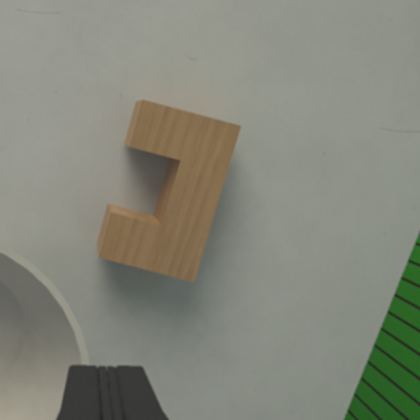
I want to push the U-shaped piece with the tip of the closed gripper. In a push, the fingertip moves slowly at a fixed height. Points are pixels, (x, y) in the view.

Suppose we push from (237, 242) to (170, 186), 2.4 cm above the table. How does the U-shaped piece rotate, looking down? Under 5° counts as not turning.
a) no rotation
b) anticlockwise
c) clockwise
a
